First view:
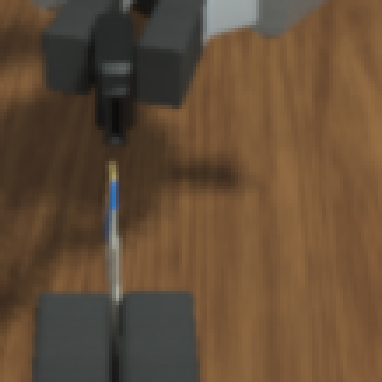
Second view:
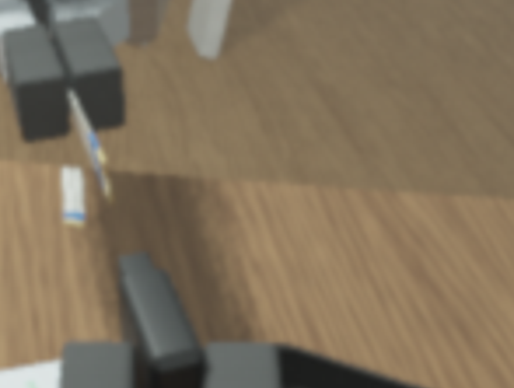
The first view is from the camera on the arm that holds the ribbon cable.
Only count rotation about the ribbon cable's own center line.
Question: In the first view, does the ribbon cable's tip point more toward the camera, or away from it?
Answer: away
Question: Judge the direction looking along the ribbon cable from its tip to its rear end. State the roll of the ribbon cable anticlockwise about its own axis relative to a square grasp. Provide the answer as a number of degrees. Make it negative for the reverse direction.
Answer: 7
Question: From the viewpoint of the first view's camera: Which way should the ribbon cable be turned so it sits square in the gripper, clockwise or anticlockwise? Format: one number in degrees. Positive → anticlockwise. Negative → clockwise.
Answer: 7
